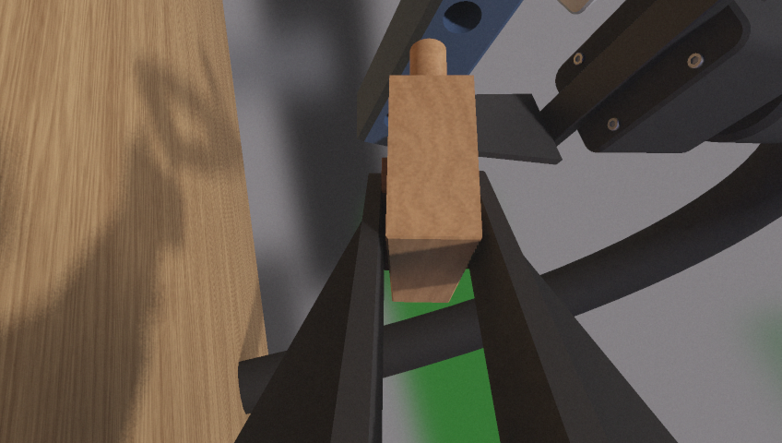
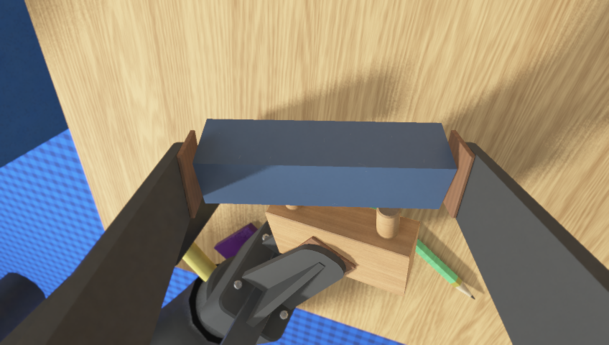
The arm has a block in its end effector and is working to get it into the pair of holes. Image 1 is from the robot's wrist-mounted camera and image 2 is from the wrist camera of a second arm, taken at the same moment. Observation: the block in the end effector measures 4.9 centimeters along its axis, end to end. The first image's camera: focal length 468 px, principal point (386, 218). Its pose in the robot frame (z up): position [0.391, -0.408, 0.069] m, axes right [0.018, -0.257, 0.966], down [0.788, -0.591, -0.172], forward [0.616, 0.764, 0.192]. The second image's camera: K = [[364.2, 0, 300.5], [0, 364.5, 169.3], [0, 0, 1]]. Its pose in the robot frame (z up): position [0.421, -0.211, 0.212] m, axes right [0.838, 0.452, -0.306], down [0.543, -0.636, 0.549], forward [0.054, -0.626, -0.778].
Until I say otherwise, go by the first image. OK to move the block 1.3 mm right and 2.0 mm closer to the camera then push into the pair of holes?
Not yet. Tilt the block's tail end 4° right and 7° closer to the camera, pivoting on its leading end. Twist it 23° clockwise, as seen from its tail end. Then make that move, and push it straight in.
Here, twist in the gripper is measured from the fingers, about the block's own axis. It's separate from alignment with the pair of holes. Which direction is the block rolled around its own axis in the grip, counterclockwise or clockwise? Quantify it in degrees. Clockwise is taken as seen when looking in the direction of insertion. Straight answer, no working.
0°
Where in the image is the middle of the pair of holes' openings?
(426, 75)
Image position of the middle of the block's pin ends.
(424, 99)
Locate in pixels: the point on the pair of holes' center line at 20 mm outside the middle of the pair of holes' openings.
(432, 134)
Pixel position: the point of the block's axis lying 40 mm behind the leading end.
(425, 241)
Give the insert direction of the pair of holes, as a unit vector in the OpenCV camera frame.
[-0.03, -0.89, 0.46]
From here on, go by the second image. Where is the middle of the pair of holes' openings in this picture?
(330, 182)
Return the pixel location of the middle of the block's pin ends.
(336, 193)
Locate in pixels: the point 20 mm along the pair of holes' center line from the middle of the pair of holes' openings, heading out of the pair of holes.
(328, 214)
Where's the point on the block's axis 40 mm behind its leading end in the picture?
(342, 248)
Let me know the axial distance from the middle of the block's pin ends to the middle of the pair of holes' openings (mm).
6.6 mm
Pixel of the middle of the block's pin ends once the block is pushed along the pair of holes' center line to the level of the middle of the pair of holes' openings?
(337, 182)
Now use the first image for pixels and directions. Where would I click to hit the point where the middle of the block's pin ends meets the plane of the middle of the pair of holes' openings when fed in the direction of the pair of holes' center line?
(422, 81)
